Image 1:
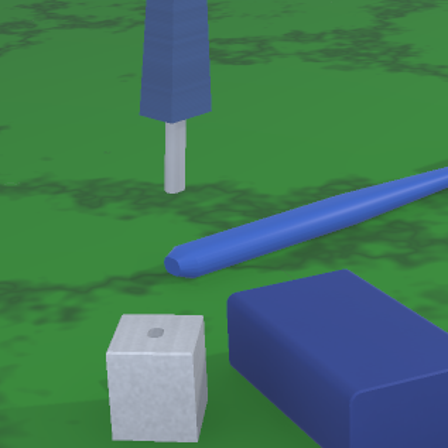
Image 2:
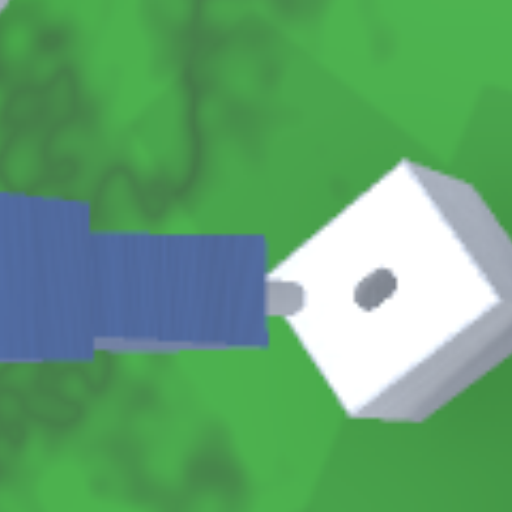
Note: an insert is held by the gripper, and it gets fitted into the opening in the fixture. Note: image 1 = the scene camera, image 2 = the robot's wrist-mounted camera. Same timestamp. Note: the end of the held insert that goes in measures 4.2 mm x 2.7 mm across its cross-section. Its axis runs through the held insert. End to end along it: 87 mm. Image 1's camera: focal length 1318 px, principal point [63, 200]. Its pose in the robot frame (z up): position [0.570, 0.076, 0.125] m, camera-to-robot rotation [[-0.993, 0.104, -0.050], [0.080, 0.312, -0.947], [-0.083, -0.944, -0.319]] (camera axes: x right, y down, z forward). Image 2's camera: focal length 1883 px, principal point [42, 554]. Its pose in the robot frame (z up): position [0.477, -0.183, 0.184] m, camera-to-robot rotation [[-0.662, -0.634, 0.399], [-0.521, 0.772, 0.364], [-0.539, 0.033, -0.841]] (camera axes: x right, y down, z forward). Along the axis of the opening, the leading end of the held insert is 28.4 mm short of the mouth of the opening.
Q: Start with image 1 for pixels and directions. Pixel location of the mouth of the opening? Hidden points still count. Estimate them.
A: [155, 332]

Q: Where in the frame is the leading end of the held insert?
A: [174, 190]

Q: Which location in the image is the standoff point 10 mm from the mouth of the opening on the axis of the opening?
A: [152, 284]

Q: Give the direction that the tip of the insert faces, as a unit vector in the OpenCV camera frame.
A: [0.02, 0.94, 0.35]

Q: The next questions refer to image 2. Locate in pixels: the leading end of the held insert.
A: [282, 298]

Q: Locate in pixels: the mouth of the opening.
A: [375, 289]

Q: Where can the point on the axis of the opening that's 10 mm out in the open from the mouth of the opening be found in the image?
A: [330, 279]

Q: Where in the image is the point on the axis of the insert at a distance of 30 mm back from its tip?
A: [96, 291]

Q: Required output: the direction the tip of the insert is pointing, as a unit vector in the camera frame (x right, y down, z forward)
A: [0.52, -0.10, 0.85]

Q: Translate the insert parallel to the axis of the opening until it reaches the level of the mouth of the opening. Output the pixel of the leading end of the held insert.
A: [415, 324]

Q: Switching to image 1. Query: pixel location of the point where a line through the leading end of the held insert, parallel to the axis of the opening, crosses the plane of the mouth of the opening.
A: [183, 330]

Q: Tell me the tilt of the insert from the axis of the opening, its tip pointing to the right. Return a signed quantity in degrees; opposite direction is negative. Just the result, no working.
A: -4

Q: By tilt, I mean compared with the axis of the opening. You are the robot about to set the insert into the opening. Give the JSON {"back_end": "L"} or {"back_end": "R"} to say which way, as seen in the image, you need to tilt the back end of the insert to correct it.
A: {"back_end": "L"}

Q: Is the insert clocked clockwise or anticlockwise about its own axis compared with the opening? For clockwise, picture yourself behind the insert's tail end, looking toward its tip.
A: clockwise

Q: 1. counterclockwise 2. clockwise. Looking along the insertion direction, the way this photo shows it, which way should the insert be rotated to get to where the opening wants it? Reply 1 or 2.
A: 1

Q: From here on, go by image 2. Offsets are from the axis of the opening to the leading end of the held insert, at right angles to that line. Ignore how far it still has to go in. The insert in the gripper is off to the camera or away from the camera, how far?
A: To the camera, 4.7 mm.

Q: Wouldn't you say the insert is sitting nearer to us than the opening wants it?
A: Yes

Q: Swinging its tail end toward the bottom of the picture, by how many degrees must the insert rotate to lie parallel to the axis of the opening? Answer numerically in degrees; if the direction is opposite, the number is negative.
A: -3

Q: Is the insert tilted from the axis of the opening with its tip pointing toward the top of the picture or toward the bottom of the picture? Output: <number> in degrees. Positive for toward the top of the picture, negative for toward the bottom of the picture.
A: 3
